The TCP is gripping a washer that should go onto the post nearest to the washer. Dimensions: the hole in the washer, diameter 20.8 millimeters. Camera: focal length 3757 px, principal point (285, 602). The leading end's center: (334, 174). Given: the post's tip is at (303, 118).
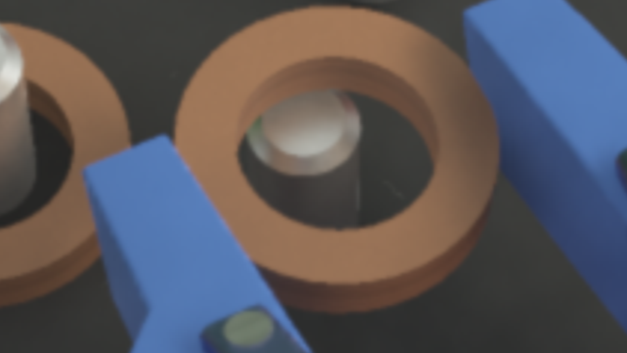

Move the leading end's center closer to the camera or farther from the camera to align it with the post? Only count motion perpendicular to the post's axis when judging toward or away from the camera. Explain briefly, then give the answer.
Leading end at (334, 174), post at (303, 118)
Gap along the axis ≈ 1.0 mm
Pushed straight on, it lands at (334, 179)
Its miss has a component of 60.8 px closer to the camera
Scale that way ≈ 8.32 px/mm
Offset = 60.8 / 8.32 = 7.3 mm
Answer: farther
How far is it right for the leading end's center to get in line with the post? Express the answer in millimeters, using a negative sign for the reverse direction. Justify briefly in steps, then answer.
Leading end at (334, 174), post at (303, 118)
Gap along the axis ≈ 1.0 mm
Pushed straight on, it lands at (334, 179)
Its miss has a component of 30.7 px right
Scale that way ≈ 9.67 px/mm
Offset = 30.7 / 9.67 = 3.2 mm
Answer: -3.2
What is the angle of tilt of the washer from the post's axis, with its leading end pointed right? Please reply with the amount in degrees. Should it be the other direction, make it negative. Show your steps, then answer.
Leading end at (334, 174)
10 mm back along its center line: (339, 121)
If it were straight, that would be at (334, 123)
The difference has a component of 4.9 px right
At about 9.96 px/mm, that's 4.9 / 9.96 = 0.5 mm
Its top leans asin(0.5 / 10) = 3° that way, so its leading end points left
Answer: -3
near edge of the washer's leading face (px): (334, 313)
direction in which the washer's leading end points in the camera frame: [-0.04, 0.43, 0.90]
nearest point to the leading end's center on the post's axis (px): (303, 113)
